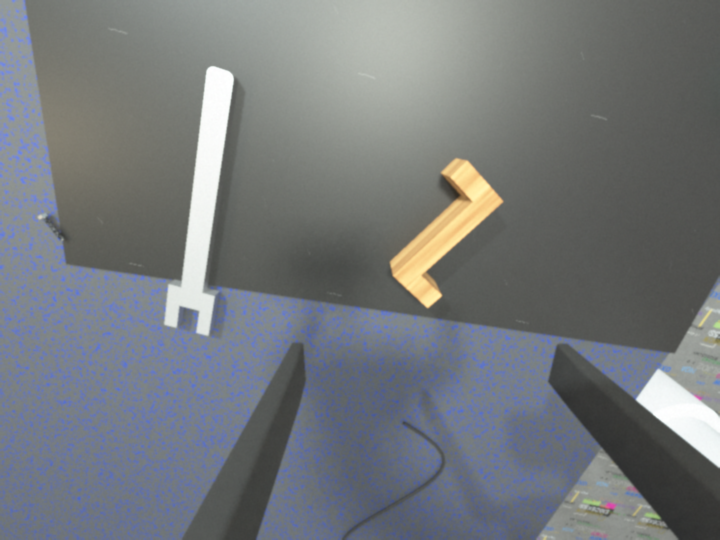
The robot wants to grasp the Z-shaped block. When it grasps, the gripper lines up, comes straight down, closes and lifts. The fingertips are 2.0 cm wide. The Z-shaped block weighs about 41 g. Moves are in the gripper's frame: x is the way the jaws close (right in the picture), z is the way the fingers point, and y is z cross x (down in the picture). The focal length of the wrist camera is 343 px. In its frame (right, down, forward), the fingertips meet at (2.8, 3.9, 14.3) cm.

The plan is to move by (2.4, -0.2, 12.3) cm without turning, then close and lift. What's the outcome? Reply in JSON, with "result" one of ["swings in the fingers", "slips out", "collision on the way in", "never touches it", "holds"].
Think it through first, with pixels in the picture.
Open fingertips: (362, 260) and (499, 260)
Their height above the table: 3.5 cm
Way in: clear.
Between the pads: nothing. They close 0.3 cm short of it.
Answer: {"result": "never touches it"}
